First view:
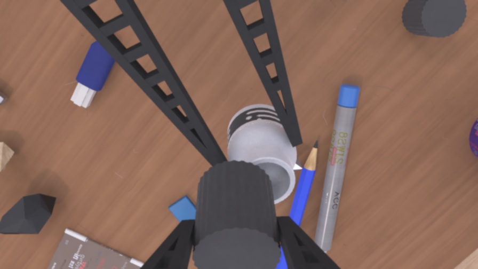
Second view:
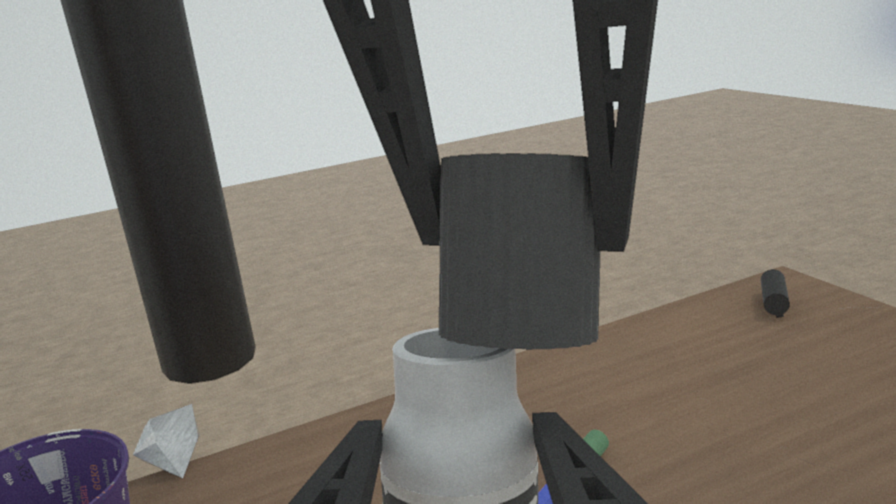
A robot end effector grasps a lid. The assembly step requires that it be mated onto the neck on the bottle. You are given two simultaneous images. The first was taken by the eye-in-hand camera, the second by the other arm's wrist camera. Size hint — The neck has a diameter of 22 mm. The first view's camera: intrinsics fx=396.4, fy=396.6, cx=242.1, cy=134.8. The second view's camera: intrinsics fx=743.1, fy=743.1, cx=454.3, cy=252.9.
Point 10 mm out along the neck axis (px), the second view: x=451, y=288
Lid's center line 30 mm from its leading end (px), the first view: x=237, y=256

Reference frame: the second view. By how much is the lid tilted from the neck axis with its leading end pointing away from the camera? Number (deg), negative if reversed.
-7

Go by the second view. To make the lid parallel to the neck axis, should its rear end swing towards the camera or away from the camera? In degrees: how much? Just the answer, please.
Towards, 7 deg
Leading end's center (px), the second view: x=517, y=335
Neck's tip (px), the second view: x=453, y=342
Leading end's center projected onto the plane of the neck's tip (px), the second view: x=517, y=346
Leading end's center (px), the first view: x=234, y=188

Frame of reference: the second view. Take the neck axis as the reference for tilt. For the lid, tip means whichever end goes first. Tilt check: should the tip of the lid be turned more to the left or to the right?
right
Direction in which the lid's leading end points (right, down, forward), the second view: [-0.02, 1.00, 0.05]
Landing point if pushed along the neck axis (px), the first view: x=234, y=185
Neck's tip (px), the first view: x=266, y=182
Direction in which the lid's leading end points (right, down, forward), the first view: [-0.04, -0.59, 0.81]
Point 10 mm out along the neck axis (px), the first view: x=268, y=199
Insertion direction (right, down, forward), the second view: [0.04, 0.98, 0.18]

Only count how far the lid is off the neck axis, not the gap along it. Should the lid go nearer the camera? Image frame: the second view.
No

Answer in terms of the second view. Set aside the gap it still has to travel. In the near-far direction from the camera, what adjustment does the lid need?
Move it farther from the camera.
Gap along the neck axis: 2.1 mm
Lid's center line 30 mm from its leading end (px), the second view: x=521, y=161

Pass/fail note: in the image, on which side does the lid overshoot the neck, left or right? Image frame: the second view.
Right

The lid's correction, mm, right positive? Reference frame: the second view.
-11.3 mm

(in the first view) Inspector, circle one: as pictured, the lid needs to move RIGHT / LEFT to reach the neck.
Right
